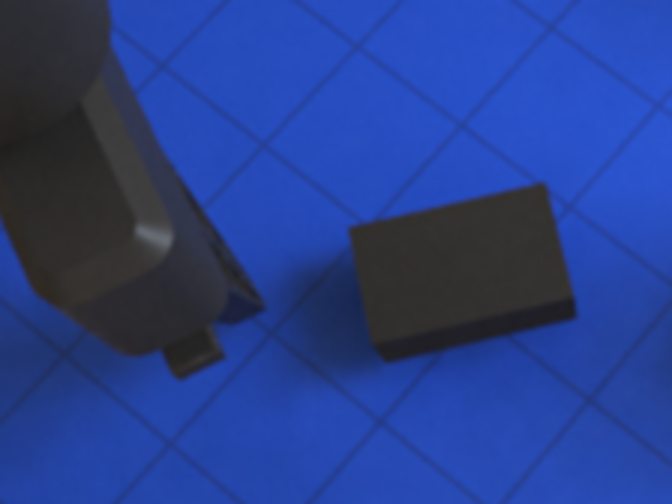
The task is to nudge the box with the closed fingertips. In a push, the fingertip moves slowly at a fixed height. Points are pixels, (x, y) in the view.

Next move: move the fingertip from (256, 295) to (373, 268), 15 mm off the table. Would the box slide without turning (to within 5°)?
Yes
